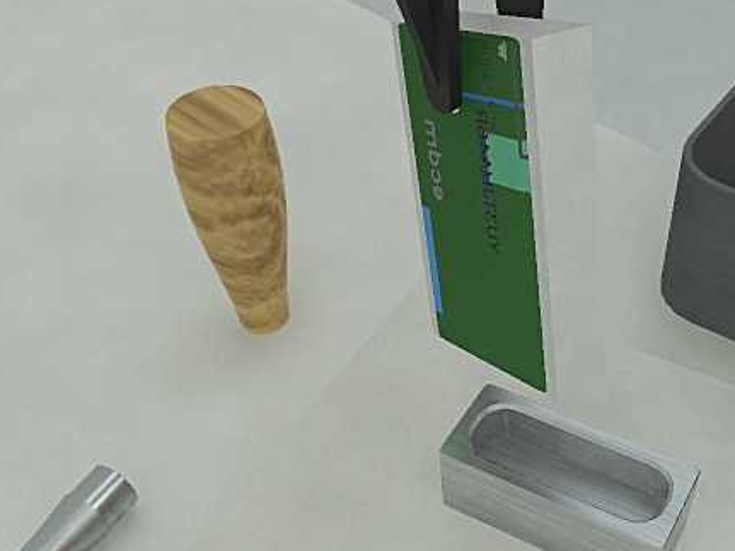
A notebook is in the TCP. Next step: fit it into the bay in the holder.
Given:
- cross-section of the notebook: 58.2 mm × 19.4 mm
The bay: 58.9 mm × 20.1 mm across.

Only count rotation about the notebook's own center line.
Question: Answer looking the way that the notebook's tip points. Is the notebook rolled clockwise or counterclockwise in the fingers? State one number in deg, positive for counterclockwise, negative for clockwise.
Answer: 1
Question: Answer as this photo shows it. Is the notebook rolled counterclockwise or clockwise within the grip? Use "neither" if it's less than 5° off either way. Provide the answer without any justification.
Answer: neither
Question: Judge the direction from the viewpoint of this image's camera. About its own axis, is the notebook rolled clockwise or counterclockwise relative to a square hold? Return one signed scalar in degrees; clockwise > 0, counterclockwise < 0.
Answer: -1
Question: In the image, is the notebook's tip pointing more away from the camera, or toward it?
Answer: away
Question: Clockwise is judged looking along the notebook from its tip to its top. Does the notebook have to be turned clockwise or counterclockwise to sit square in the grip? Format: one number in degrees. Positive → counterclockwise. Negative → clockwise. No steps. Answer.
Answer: 1
